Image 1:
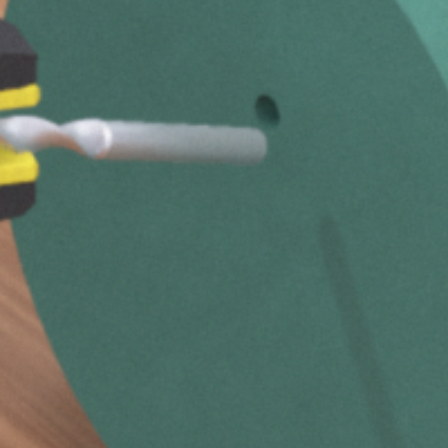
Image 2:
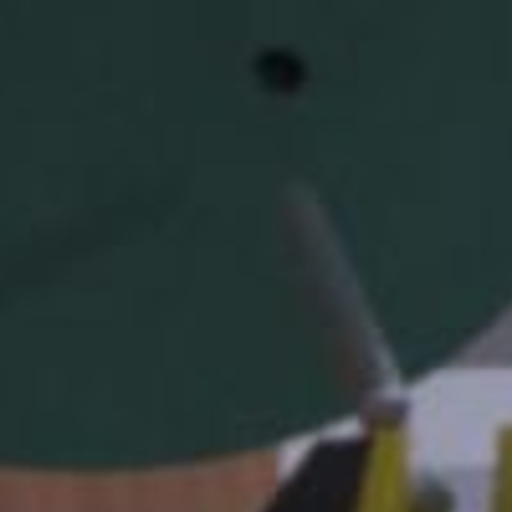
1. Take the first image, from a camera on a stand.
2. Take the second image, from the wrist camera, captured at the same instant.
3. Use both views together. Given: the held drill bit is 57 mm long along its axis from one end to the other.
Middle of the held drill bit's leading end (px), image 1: (255, 146)
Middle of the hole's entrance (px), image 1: (267, 112)
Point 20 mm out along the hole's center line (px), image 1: (128, 157)
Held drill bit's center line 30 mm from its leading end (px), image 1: (65, 138)
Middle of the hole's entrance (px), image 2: (279, 71)
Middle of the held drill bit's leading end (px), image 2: (288, 199)
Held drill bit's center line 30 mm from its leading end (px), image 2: (403, 452)
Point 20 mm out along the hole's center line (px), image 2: (254, 214)
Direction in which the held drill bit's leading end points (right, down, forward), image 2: [-0.40, -0.58, 0.71]
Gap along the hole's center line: 7.8 mm
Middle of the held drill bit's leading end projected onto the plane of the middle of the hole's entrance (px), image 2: (296, 145)
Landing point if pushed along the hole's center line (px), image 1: (308, 128)
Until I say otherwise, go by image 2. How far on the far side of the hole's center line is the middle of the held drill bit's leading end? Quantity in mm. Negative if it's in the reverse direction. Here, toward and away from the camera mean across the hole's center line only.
6.6
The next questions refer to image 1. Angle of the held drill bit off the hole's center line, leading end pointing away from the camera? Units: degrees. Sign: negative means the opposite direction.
15
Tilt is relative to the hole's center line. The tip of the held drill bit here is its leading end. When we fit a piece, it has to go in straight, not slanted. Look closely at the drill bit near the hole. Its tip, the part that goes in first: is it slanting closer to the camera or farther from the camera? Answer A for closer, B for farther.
B
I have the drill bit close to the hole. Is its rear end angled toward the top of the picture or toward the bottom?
Top
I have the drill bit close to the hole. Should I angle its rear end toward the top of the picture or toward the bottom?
Bottom
